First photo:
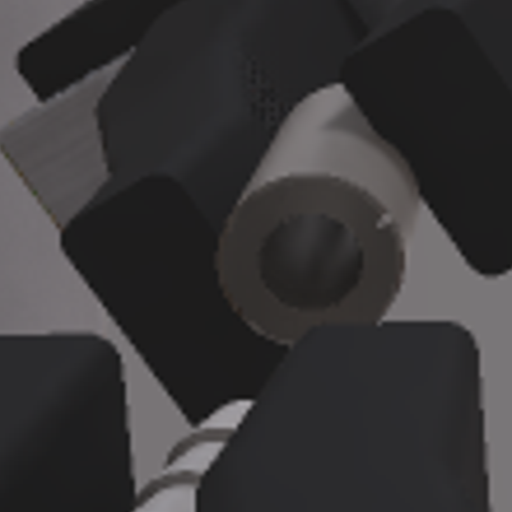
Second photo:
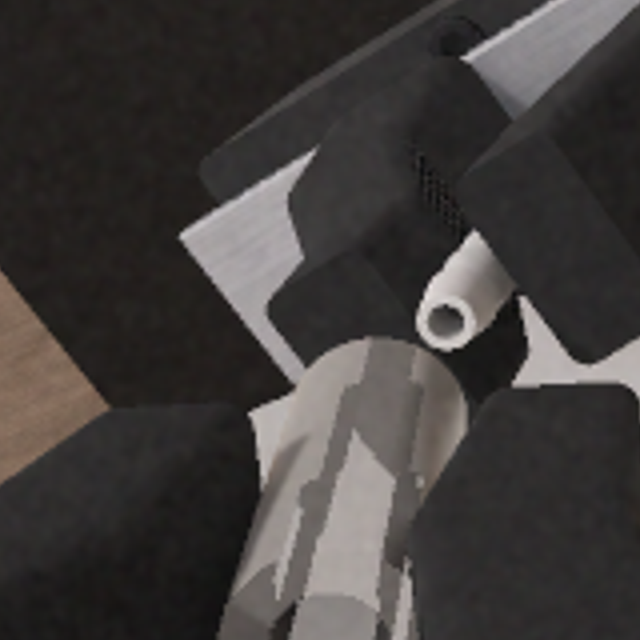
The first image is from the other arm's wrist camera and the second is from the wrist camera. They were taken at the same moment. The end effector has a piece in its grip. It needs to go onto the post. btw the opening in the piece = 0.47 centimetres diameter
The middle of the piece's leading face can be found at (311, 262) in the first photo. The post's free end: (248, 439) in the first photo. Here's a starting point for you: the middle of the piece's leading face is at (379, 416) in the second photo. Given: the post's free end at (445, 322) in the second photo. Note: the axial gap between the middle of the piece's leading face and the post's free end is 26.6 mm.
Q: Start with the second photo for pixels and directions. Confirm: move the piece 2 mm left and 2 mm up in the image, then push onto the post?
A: No. That move goes the wrong way. Swing the piece's tail end 8° left, pivoting on its leading end. Shift the piece 2 mm left and 2 mm down in the image. Then slide it straight on.
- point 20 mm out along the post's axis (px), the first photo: (340, 310)
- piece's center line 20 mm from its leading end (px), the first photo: (337, 197)
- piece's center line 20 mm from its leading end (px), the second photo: (353, 536)
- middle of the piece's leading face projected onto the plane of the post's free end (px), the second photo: (474, 291)
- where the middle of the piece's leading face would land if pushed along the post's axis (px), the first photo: (183, 426)
